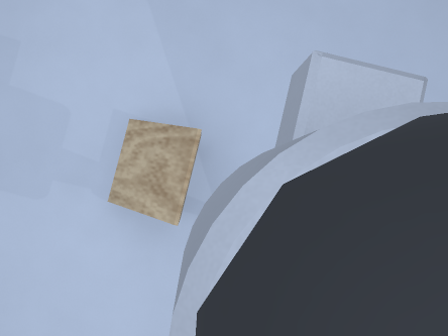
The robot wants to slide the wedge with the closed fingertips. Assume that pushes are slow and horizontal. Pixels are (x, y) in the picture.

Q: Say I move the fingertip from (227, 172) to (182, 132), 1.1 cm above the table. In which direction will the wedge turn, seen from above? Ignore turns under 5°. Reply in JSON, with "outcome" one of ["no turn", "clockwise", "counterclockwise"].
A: {"outcome": "counterclockwise"}
